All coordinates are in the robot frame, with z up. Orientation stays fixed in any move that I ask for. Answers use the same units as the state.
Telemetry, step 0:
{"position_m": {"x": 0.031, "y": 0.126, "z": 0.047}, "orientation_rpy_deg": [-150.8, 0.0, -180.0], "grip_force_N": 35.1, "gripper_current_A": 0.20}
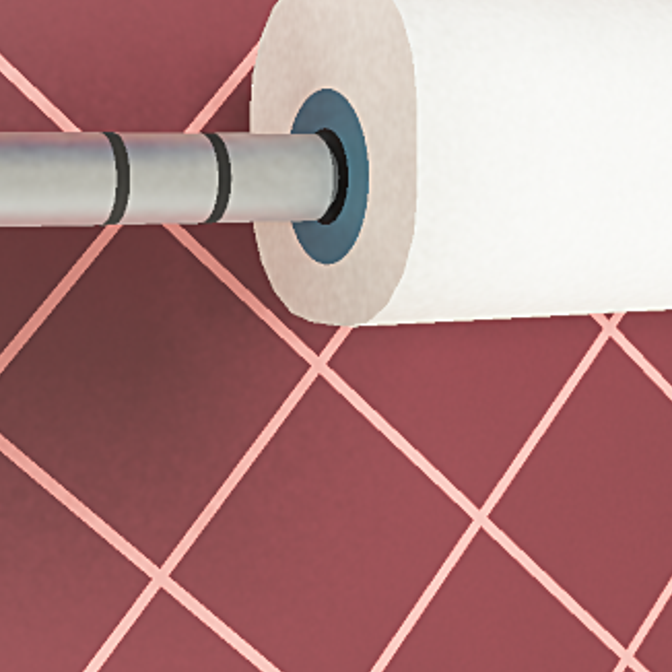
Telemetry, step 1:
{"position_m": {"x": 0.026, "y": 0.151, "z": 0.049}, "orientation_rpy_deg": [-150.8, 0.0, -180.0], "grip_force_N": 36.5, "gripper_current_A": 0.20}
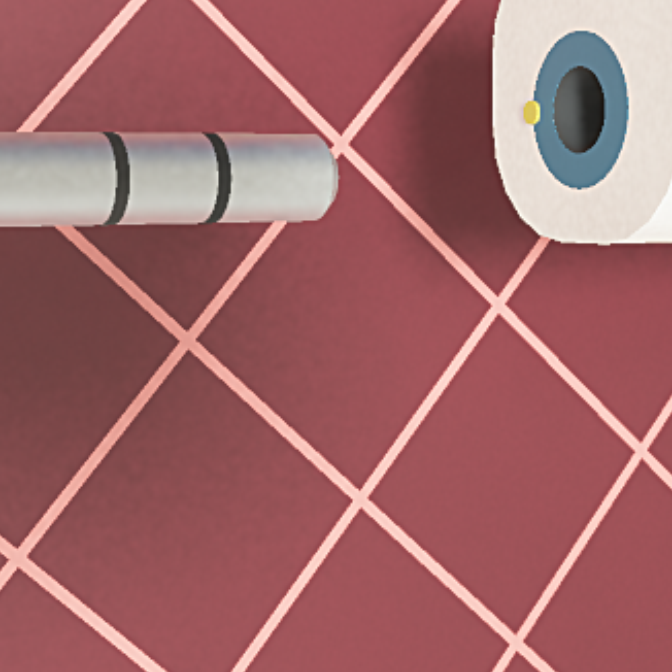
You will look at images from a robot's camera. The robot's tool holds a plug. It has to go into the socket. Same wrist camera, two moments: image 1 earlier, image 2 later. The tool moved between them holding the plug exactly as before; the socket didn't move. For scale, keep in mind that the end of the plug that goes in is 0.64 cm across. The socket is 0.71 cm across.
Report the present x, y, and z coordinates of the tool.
{"x": 0.026, "y": 0.151, "z": 0.049}
